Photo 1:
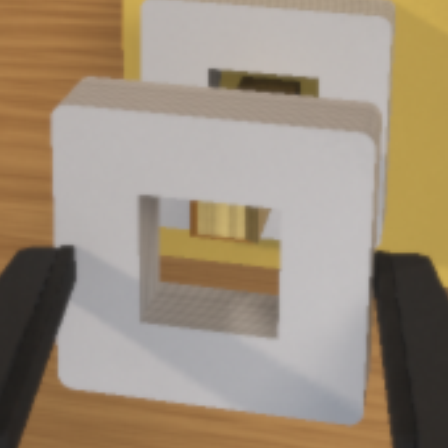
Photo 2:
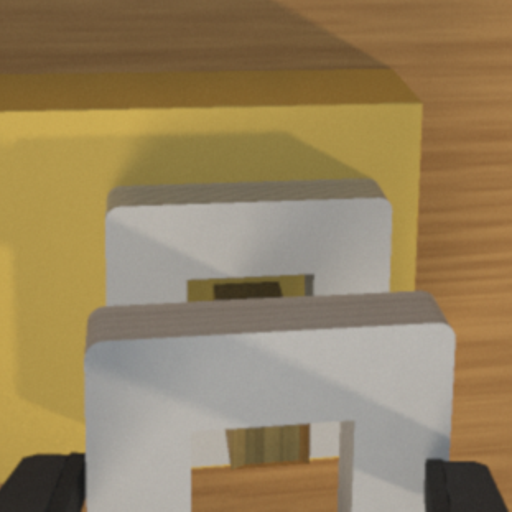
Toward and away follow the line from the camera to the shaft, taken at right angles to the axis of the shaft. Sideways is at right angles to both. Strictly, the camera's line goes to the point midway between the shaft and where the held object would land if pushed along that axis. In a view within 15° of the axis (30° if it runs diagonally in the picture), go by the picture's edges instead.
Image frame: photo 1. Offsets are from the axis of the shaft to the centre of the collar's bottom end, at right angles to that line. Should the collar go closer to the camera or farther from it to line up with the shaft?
Farther
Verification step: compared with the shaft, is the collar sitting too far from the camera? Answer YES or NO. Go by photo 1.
NO
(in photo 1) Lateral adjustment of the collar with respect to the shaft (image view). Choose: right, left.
Left
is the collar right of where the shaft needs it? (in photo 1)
yes
